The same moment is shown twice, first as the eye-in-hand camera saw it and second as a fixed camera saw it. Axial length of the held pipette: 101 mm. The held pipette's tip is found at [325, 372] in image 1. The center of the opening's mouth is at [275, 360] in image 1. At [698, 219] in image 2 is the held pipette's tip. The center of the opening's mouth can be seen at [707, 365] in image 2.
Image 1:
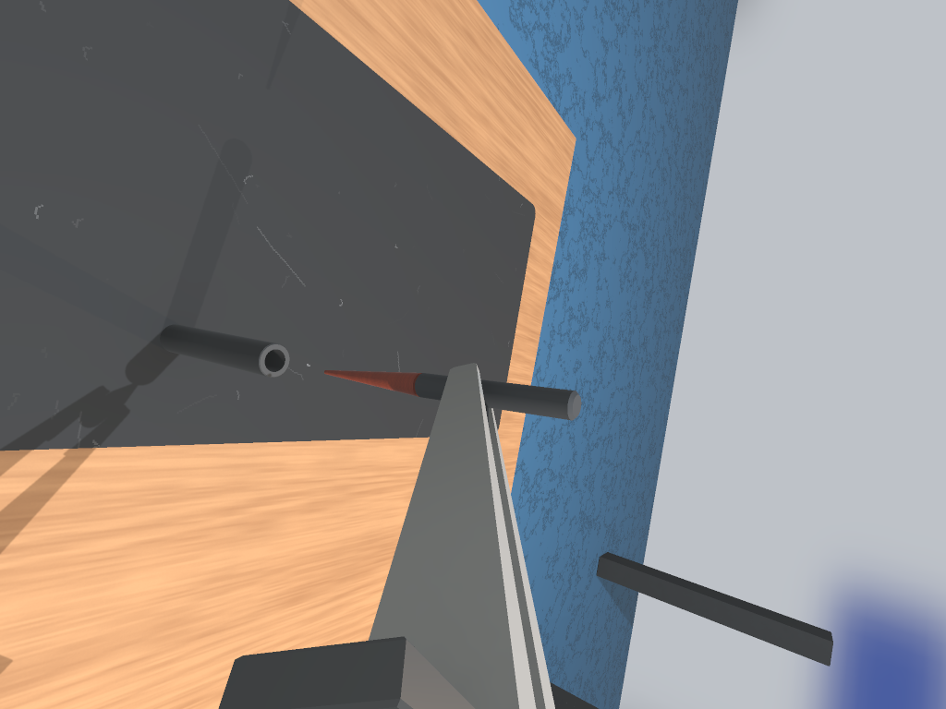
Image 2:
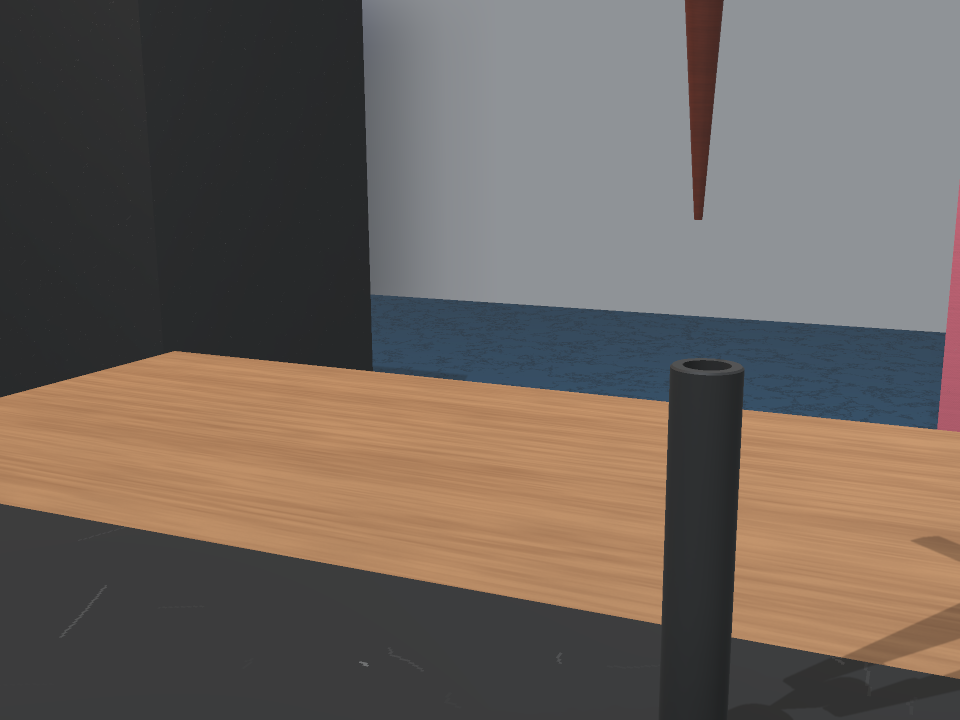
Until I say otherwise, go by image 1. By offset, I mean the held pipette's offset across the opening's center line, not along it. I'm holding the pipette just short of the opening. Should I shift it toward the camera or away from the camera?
I should shift it toward the camera.
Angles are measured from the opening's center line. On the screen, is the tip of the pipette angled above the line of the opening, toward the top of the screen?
No
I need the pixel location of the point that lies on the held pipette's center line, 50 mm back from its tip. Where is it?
[427, 385]
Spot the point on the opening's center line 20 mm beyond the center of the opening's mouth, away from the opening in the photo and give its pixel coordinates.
[306, 367]
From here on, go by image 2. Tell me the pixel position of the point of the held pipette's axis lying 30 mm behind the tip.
[702, 55]
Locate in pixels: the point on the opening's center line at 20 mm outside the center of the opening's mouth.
[711, 262]
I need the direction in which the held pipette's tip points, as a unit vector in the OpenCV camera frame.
[0.03, 0.97, 0.26]
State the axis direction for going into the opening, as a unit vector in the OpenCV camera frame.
[0.01, 0.98, 0.21]
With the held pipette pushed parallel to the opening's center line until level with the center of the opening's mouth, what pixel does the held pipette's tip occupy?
[692, 363]
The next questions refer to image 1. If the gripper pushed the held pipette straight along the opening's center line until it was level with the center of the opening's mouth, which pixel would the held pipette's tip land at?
[281, 362]
